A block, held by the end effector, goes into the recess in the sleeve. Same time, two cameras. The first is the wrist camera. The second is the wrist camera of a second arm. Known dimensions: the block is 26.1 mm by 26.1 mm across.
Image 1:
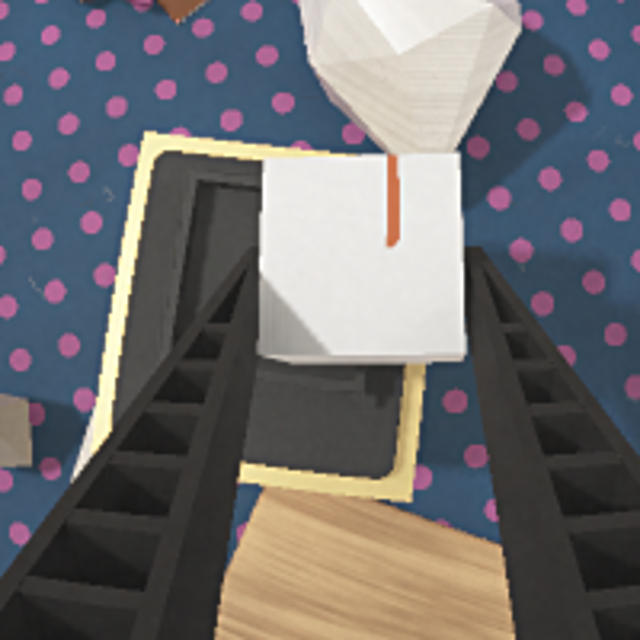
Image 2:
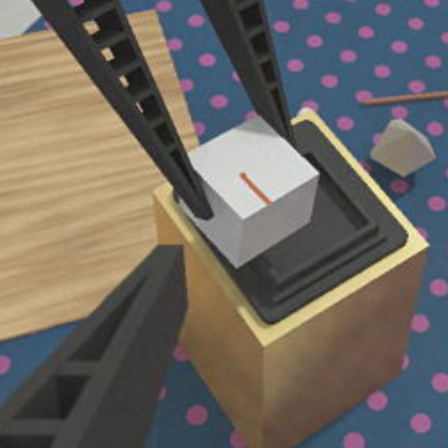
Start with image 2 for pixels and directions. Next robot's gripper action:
Swing the block's tail end 4.8 deg left and 3.5 deg toward the camera, pivoting on its bottom. Turn it 6.3 deg clockwise, as seen from its tail end. Move the block 14.7 mm right and 9.8 mm away from the camera. Then push it straight in.
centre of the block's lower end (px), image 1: (375, 279)
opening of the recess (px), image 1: (272, 278)
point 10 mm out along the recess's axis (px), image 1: (264, 269)
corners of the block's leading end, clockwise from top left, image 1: (294, 199), (457, 195), (462, 361), (290, 362)
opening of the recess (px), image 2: (295, 210)
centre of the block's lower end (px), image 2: (244, 214)
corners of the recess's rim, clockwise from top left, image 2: (221, 198), (310, 151), (370, 223), (280, 275)
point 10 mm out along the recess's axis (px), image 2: (296, 191)
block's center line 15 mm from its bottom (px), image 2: (249, 180)
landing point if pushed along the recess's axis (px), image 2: (245, 238)
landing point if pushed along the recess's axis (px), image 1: (374, 290)
